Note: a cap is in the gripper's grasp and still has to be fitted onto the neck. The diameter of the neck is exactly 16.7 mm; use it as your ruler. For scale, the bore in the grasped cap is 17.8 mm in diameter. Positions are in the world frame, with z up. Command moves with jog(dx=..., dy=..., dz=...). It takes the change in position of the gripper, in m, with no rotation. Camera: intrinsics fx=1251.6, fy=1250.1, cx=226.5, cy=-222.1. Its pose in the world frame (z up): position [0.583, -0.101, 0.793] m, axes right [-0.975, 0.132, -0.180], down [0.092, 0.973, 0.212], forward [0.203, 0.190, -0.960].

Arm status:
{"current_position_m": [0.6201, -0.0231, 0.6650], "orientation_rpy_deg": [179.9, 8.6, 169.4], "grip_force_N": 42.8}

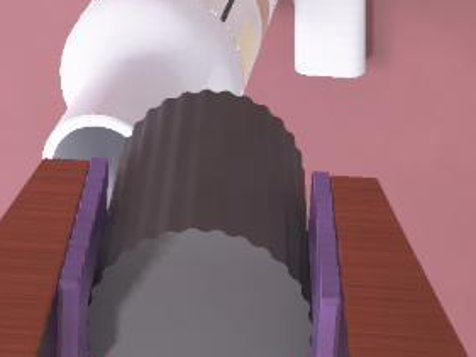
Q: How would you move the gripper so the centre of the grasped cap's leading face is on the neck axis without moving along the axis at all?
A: jog(dx=0.0186, dy=0.0048, dz=0.0000)
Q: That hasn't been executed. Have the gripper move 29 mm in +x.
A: jog(dx=0.0290, dy=0.0000, dz=0.0000)
